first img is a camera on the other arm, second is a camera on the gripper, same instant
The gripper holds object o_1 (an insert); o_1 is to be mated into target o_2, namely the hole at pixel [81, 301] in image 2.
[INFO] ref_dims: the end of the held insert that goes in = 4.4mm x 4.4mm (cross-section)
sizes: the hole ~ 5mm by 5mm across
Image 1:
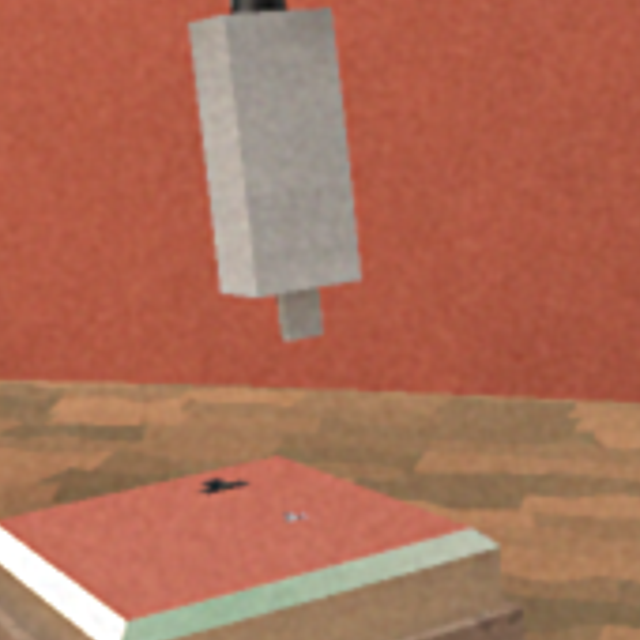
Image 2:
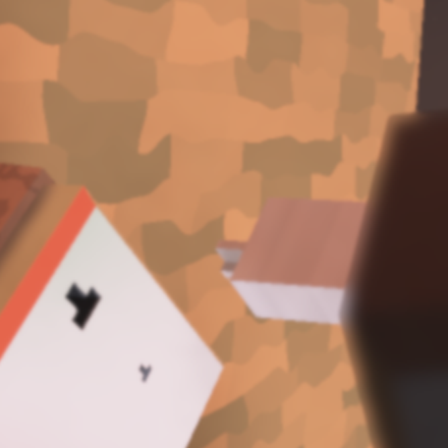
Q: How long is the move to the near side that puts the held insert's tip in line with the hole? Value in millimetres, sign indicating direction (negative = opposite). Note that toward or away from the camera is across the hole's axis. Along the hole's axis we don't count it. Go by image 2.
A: 8

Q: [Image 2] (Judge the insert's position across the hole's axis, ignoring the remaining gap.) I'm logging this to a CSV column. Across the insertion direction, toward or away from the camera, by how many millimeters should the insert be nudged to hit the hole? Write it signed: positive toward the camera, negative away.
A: 8

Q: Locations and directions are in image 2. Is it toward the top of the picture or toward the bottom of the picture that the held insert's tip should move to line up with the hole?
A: Down
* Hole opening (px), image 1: (218, 484)
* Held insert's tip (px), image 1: (296, 336)
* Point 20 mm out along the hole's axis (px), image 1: (198, 309)
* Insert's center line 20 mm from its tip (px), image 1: (277, 158)
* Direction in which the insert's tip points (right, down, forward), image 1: [0.13, 0.95, 0.28]
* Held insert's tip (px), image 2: (224, 254)
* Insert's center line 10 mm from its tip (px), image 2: (291, 258)
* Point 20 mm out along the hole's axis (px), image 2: (216, 313)
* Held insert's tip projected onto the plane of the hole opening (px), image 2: (125, 247)
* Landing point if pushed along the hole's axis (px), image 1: (309, 468)

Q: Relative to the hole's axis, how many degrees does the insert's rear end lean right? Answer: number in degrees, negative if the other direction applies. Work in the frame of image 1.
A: 0
